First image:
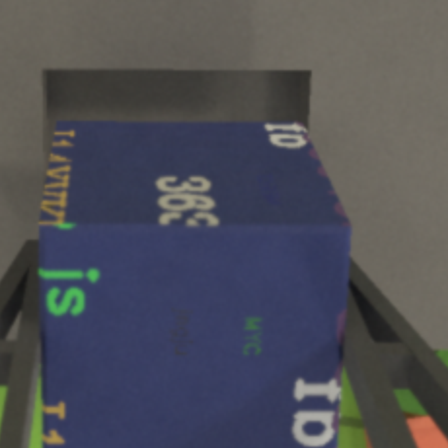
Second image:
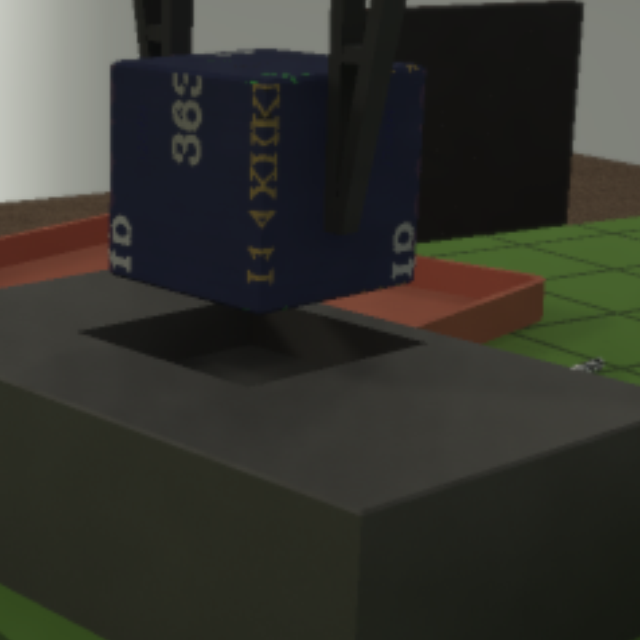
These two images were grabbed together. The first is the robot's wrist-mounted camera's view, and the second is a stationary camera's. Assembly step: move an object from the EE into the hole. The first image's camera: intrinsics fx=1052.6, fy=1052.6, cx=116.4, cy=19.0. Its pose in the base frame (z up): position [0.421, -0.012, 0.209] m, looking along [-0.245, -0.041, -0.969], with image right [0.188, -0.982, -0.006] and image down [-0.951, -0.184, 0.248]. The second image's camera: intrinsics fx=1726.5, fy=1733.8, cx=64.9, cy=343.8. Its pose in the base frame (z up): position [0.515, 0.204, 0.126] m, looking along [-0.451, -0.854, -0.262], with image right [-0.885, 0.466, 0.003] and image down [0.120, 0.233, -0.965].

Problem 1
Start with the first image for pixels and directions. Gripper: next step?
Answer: It's lined up and straight, so guide it straight in.
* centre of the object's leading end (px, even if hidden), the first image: (177, 232)
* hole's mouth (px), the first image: (174, 194)
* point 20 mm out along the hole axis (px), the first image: (180, 251)
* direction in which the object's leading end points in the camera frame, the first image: [0.01, -0.25, 0.97]
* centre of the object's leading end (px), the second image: (259, 279)
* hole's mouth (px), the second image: (250, 337)
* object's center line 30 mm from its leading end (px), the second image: (265, 102)
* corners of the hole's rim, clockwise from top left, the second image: (75, 332), (251, 296), (428, 343), (247, 387)
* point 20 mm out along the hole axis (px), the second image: (253, 222)
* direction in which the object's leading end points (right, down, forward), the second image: [0.00, 0.97, 0.26]
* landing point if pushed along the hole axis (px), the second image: (258, 335)
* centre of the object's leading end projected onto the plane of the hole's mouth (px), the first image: (174, 205)
